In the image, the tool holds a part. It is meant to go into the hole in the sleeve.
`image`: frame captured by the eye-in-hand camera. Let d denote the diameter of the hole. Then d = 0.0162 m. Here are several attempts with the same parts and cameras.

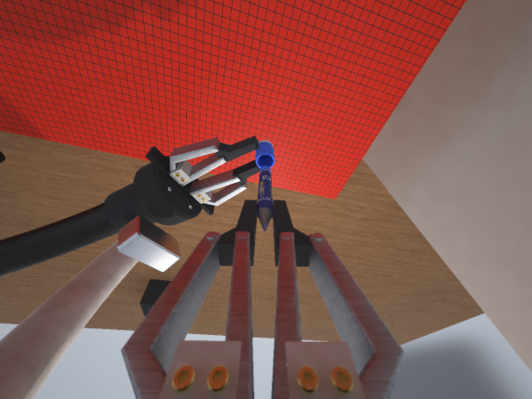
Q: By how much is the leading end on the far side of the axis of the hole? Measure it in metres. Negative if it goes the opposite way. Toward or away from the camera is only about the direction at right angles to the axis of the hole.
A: 0.0048
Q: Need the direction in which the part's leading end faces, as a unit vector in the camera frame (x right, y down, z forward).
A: [0.00, -0.48, 0.88]

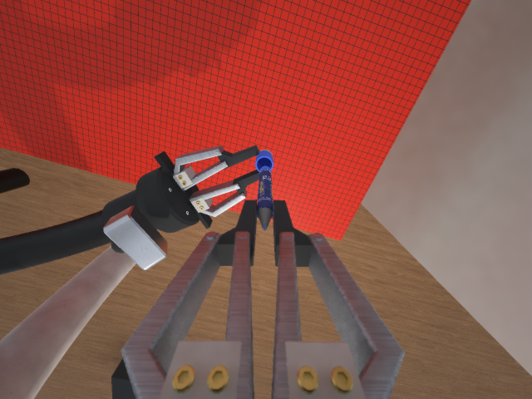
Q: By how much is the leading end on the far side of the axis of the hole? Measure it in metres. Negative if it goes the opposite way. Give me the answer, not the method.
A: 0.0011
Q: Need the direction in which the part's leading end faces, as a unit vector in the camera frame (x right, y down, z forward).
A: [0.00, -0.48, 0.88]

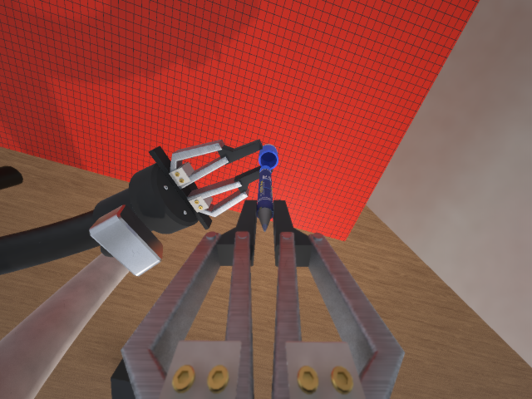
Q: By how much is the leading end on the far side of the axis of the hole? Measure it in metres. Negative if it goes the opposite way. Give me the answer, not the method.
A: 0.0103
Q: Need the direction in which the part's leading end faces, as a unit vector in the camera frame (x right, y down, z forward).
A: [0.00, -0.49, 0.87]
